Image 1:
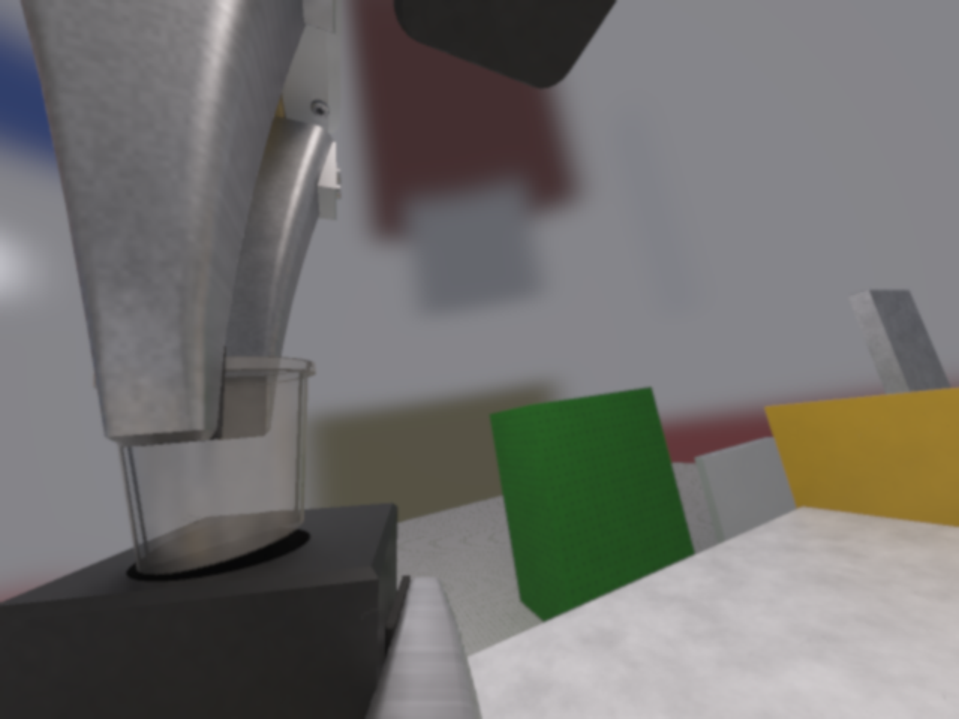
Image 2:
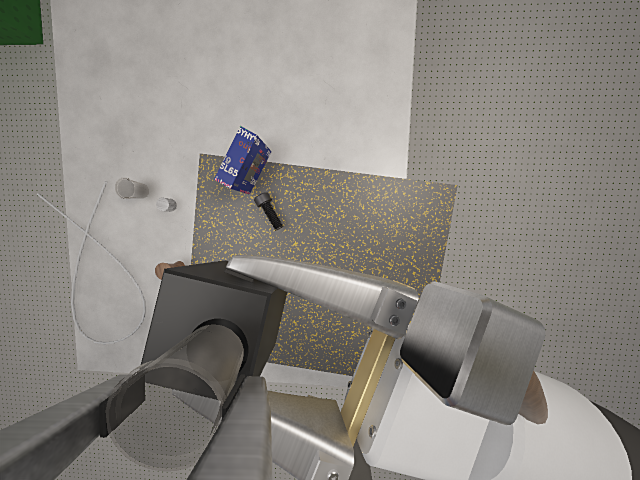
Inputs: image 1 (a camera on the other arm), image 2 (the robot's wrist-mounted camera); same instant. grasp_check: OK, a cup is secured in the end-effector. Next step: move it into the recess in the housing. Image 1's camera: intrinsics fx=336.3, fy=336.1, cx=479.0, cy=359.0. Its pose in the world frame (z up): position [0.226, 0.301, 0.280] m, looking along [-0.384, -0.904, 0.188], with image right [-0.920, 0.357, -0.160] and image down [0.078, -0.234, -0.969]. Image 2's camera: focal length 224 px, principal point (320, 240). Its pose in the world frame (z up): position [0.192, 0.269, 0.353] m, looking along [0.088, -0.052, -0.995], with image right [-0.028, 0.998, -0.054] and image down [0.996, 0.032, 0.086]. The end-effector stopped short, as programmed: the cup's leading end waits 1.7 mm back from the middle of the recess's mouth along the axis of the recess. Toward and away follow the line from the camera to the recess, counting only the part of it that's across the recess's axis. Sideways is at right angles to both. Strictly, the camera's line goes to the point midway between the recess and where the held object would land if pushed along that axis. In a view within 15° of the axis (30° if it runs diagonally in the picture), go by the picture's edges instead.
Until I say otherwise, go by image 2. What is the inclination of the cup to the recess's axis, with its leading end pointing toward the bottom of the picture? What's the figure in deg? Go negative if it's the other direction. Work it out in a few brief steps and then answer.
Leading end at (214, 352)
30 mm back along its center line: (168, 416)
If it were straight, that would be at (162, 403)
The difference has a component of 13.4 px toward the bottom of the picture
At about 3.61 px/mm, that's 13.4 / 3.61 = 3.7 mm
Its back end leans asin(3.7 / 30) = 7° that way, so its leading end points toward the top of the picture
=> -7
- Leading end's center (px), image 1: (230, 538)
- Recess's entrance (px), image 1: (230, 549)
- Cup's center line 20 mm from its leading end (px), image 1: (224, 427)
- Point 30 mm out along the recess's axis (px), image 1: (246, 382)
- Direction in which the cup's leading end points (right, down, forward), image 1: [0.13, 0.99, -0.10]
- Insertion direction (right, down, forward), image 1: [0.04, 0.98, -0.20]
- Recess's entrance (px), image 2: (217, 349)
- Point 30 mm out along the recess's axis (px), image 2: (168, 398)
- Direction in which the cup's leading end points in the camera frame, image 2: [-0.04, -0.09, 0.99]
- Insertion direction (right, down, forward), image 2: [0.01, 0.03, 1.00]
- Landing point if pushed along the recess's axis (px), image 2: (216, 350)
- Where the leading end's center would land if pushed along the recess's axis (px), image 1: (229, 548)
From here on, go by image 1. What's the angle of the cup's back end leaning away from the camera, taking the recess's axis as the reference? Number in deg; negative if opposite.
-1
